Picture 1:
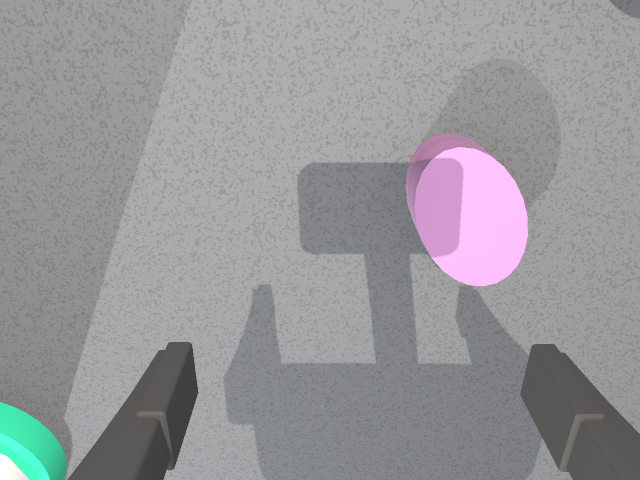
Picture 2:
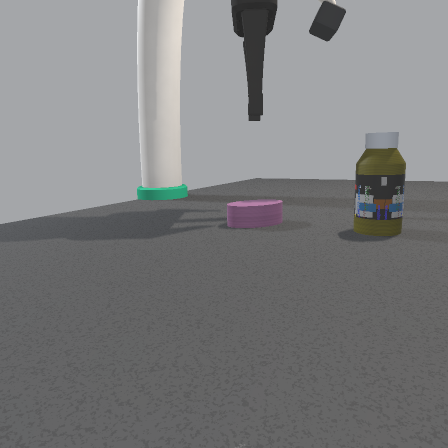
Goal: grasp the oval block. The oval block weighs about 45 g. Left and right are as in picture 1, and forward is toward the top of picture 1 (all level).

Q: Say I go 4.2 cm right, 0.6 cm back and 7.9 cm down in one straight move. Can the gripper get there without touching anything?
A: Yes
